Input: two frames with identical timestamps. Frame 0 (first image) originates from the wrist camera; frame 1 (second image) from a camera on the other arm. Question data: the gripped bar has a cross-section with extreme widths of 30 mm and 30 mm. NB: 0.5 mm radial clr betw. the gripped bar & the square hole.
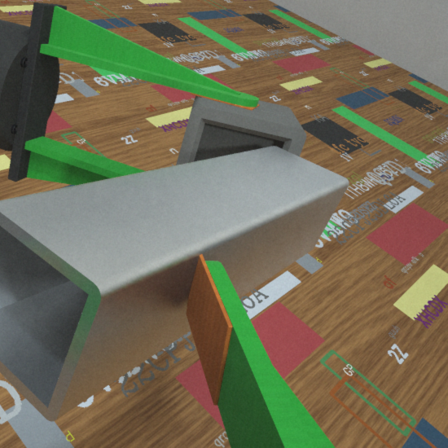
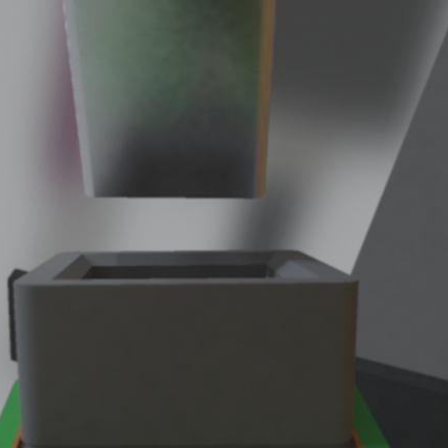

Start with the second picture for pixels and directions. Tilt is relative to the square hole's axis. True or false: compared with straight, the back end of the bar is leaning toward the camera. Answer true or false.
true
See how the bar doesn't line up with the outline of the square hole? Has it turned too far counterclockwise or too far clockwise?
clockwise
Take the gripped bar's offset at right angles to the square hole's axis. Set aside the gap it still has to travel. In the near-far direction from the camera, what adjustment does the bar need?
Move it nearer the camera.
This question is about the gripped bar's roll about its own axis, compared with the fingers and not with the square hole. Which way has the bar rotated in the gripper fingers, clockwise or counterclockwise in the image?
Clockwise
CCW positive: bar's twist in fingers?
-18°
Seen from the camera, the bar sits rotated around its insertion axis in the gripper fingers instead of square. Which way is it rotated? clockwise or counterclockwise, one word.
clockwise
